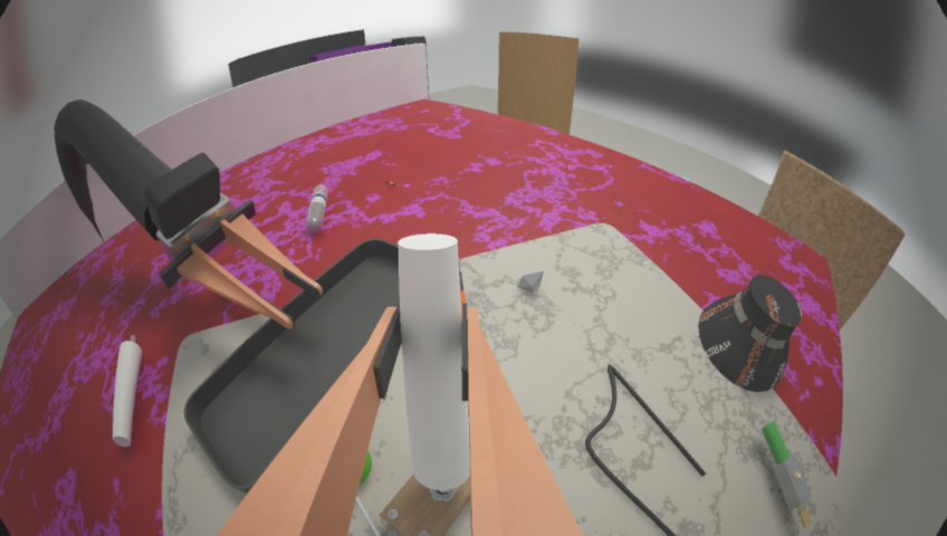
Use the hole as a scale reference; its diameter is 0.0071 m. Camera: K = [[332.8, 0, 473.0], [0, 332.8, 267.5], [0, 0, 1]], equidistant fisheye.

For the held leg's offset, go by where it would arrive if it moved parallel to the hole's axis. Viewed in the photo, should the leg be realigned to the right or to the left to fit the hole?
Left
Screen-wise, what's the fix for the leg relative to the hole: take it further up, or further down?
Take it further up on the screen.
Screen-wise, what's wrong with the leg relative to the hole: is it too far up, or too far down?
It's too far down on the screen.
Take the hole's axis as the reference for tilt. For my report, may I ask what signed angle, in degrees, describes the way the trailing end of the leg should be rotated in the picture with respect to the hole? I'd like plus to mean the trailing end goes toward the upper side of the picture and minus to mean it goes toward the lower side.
-21.8°
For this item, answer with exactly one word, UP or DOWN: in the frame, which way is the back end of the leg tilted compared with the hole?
UP
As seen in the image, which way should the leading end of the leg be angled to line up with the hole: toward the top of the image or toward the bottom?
top
